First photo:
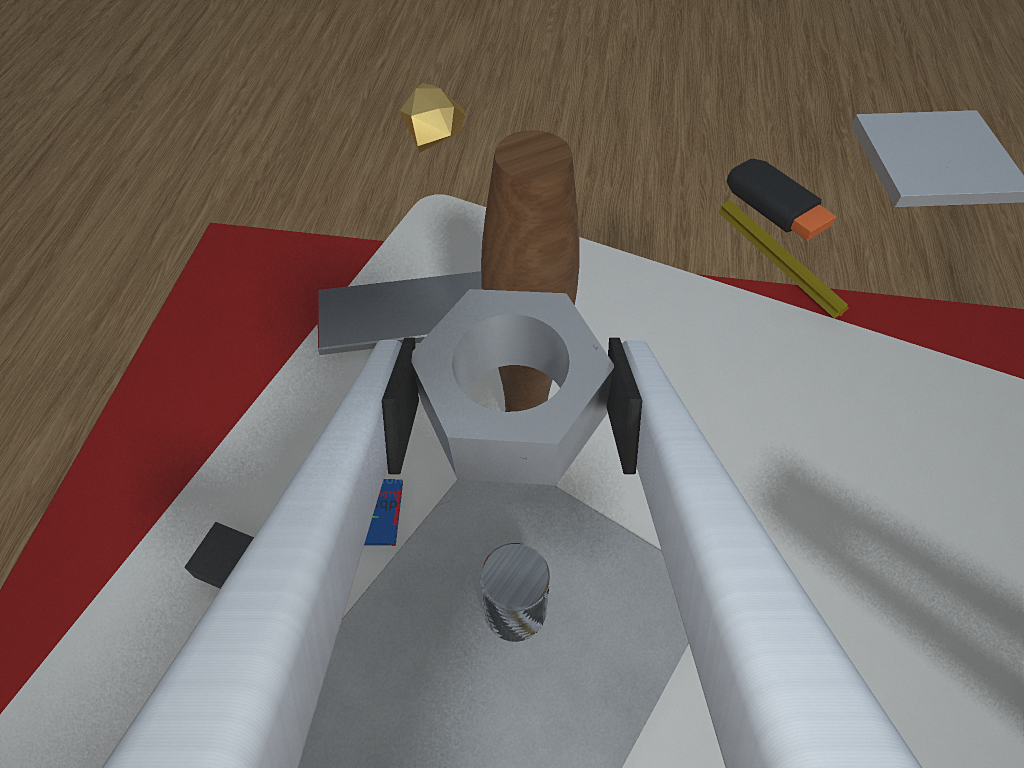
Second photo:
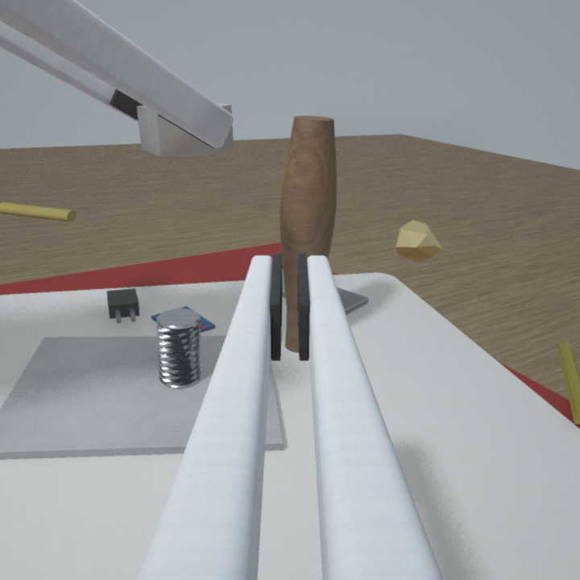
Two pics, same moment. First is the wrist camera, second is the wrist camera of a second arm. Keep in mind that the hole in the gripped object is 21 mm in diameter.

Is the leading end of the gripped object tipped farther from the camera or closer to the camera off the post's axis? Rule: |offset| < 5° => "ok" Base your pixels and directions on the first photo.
ok
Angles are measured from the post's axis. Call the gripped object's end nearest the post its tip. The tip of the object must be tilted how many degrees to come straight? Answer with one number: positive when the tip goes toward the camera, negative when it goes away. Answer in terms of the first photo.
+3°
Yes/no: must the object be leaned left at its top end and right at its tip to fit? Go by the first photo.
no
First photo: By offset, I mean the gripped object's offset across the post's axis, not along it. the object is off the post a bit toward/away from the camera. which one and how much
away, 7.0 mm
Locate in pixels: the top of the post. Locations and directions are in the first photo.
x=515, y=574
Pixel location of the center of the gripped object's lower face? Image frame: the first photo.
x=513, y=408
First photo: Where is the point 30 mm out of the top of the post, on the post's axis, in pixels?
x=515, y=530
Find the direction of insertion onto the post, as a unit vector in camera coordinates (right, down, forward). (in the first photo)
[0.00, 0.57, 0.82]
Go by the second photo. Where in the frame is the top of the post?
x=178, y=317
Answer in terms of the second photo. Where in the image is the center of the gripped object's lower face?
x=187, y=149
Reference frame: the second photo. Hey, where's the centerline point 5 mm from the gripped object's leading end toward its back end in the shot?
x=186, y=136
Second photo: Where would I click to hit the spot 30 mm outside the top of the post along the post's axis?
x=176, y=254
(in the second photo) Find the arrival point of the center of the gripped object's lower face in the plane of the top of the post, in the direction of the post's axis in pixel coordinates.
x=191, y=312
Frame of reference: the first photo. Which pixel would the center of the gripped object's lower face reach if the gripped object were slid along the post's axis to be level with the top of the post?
x=513, y=550
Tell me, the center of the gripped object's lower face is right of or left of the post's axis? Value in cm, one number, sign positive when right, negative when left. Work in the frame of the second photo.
+0.57
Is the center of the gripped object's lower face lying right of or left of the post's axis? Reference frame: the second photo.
right
